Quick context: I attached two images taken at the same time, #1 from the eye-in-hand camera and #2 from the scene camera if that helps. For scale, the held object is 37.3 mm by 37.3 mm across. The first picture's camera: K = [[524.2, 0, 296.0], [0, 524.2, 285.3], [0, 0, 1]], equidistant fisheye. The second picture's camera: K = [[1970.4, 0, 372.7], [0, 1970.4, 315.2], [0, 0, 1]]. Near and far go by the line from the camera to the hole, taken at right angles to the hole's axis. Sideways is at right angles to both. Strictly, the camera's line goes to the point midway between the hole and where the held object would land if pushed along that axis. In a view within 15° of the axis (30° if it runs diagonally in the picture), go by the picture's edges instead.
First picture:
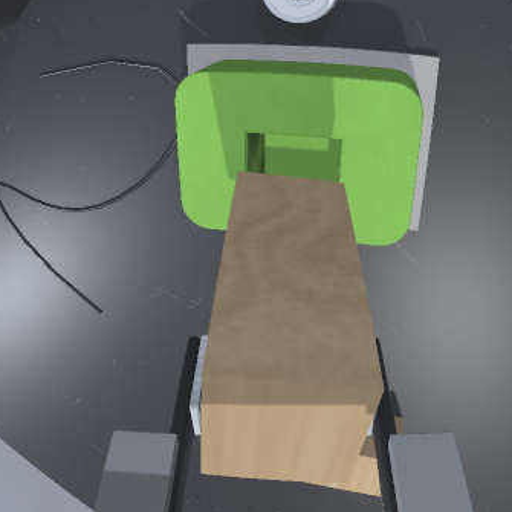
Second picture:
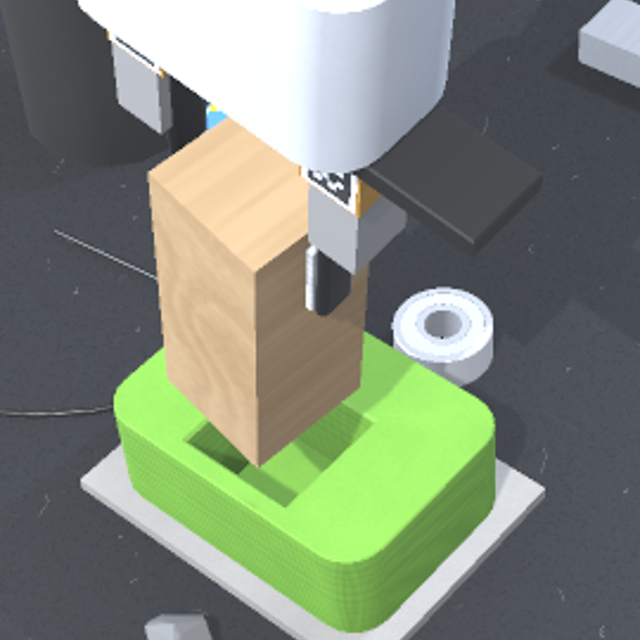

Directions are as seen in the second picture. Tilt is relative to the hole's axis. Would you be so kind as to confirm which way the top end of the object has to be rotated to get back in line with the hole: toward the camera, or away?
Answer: Away

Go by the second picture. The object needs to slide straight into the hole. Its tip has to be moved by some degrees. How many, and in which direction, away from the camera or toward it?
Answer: 11 degrees, toward the camera.
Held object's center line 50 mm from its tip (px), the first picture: (284, 310)

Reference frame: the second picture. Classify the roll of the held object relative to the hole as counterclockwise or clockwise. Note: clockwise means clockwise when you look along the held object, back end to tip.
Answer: Clockwise

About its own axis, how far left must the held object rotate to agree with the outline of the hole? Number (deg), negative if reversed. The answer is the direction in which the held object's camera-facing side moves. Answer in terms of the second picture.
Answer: -7
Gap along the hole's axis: 27 mm
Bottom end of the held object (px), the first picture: (284, 222)

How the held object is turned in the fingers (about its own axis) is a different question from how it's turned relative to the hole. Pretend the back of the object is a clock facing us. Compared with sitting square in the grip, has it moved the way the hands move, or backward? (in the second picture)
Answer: It has moved the way the hands move, 7°.

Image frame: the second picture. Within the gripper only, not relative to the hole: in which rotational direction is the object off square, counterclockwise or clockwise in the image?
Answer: Clockwise
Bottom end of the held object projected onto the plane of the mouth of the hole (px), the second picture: (272, 445)
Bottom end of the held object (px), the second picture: (263, 383)

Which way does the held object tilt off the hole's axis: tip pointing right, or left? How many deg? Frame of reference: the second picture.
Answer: Left, 4°

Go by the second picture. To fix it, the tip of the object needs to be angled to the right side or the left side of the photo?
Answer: It needs to be angled to the right side.

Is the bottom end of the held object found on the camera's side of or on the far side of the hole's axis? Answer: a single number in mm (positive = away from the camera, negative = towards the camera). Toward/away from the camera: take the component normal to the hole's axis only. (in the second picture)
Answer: -5

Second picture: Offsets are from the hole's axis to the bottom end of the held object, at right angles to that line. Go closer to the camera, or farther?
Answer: Farther.
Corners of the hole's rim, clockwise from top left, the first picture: (246, 133), (341, 140), (336, 227), (247, 218)
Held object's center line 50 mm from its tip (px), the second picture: (262, 283)
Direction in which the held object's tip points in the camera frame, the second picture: [-0.04, 0.53, 0.85]
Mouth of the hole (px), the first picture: (292, 180)
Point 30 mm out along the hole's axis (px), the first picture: (277, 210)
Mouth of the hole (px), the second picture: (280, 429)

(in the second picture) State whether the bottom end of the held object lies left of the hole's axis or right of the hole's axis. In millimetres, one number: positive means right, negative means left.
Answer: -3

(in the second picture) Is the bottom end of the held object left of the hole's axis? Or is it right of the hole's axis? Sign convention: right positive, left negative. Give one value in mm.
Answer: -3
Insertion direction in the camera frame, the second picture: [0.05, 0.68, 0.74]
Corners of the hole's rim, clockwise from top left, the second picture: (186, 439), (275, 359), (374, 420), (285, 505)
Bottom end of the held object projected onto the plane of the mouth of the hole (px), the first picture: (297, 194)
